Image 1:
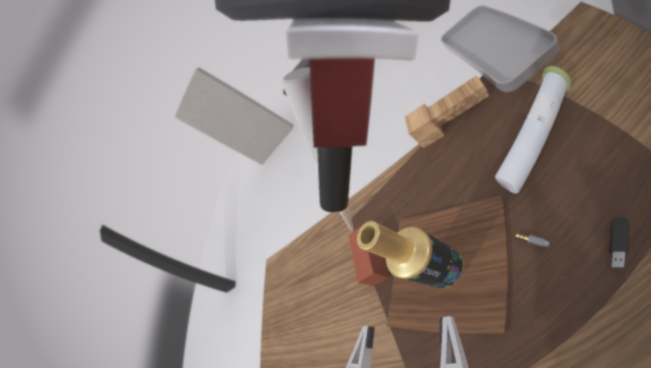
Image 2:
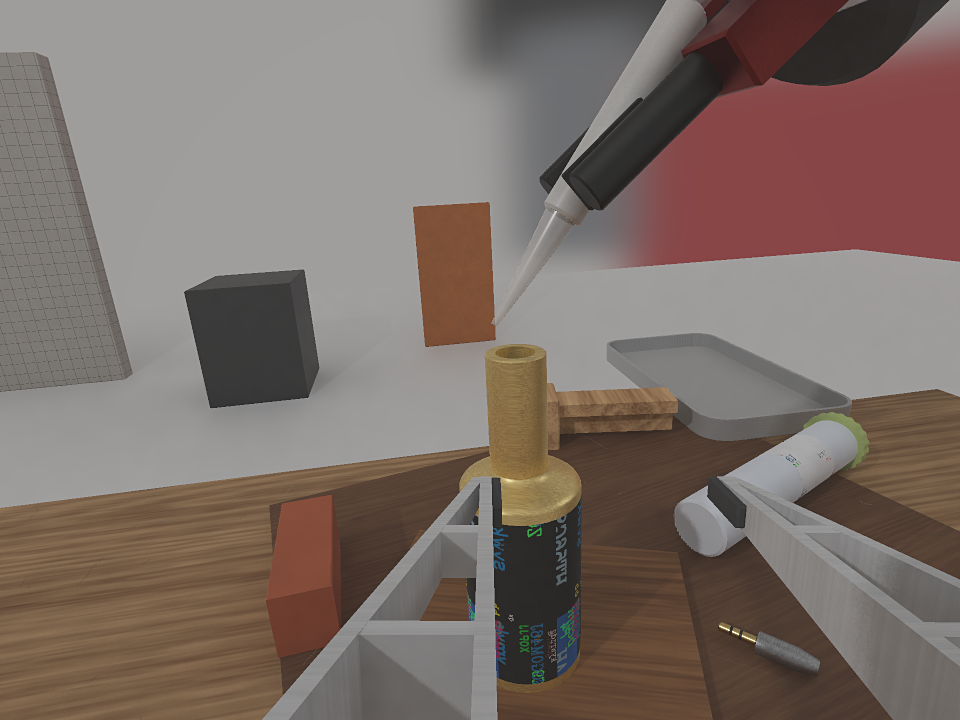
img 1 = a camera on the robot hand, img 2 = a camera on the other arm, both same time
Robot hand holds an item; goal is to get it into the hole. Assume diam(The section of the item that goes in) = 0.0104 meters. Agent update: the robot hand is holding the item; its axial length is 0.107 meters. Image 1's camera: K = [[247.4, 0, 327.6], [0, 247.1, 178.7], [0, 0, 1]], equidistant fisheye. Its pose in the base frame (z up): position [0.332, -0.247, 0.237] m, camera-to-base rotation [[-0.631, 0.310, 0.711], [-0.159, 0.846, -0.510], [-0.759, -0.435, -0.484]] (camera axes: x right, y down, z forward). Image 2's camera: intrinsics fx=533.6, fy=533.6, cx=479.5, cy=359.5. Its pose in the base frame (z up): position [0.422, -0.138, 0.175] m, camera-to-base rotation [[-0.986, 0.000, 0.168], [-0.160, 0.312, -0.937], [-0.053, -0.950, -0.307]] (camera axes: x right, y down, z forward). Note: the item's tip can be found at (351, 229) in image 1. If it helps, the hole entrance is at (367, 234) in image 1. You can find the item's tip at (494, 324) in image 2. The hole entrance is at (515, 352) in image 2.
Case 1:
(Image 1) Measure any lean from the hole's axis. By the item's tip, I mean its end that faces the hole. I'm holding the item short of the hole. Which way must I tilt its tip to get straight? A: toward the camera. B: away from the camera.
A
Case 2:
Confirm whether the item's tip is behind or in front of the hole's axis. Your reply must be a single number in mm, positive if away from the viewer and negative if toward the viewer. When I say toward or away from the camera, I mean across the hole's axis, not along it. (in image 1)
7.2
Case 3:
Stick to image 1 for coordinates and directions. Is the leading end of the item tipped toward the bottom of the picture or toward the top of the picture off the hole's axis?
Down
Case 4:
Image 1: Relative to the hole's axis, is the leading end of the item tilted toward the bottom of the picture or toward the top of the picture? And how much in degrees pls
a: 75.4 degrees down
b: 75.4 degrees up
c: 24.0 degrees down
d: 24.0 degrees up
c
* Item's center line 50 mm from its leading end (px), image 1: (333, 177)
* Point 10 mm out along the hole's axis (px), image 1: (357, 230)
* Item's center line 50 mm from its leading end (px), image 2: (579, 186)
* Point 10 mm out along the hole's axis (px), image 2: (514, 321)
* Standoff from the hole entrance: 8.5 mm
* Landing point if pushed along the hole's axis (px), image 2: (495, 350)
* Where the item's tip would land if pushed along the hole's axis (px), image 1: (360, 233)
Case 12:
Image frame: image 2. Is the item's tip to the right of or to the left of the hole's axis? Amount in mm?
Left, 6.5 mm
